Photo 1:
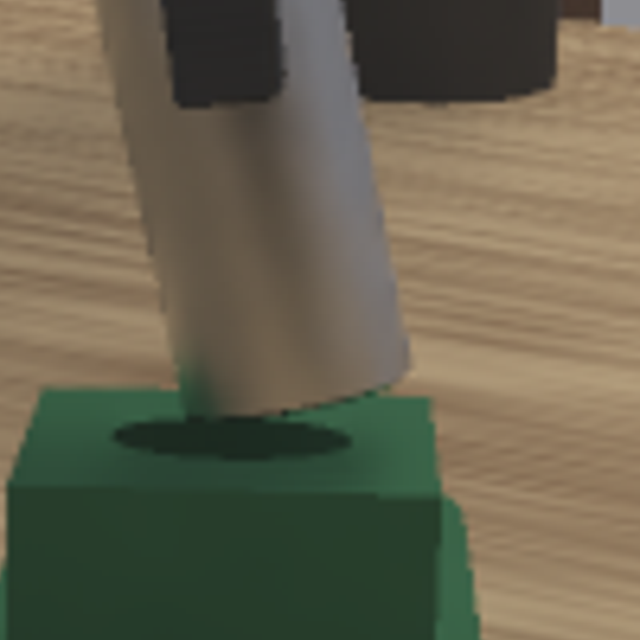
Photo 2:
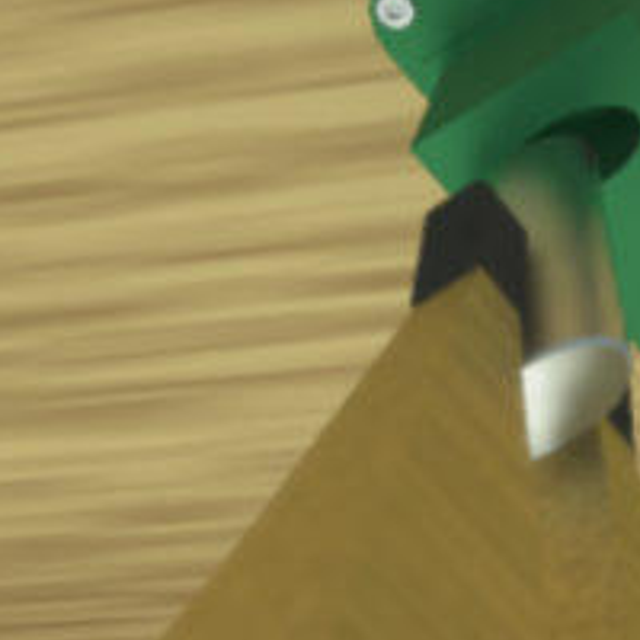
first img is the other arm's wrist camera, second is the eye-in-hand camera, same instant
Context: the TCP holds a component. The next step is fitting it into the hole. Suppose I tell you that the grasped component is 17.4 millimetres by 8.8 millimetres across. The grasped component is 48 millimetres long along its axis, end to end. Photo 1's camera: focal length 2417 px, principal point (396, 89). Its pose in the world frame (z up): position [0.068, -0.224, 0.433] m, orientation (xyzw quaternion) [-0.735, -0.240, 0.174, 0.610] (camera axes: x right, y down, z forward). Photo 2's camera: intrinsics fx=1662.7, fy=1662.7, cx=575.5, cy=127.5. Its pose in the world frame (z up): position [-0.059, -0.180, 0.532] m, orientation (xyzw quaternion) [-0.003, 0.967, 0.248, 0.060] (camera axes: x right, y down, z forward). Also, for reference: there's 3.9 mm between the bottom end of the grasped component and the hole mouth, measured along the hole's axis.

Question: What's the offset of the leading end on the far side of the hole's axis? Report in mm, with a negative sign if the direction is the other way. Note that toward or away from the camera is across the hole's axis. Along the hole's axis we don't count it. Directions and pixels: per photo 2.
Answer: 3.1
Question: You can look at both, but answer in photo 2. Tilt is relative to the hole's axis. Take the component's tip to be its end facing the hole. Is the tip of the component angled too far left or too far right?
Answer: Too far left
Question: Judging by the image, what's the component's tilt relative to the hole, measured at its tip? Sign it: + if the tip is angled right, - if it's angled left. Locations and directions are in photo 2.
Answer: -8°
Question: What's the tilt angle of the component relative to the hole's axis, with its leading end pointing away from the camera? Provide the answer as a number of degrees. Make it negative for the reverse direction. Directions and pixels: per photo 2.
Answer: 10
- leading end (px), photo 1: (299, 394)
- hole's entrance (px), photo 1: (231, 437)
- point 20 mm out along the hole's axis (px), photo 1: (237, 177)
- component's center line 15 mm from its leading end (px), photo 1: (259, 202)
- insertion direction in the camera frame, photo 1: [-0.04, 0.98, 0.19]
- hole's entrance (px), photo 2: (573, 155)
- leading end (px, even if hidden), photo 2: (527, 186)
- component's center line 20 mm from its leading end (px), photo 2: (533, 263)
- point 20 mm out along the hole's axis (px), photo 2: (550, 252)
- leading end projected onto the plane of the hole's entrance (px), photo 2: (532, 168)
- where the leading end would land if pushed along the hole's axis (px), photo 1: (298, 445)
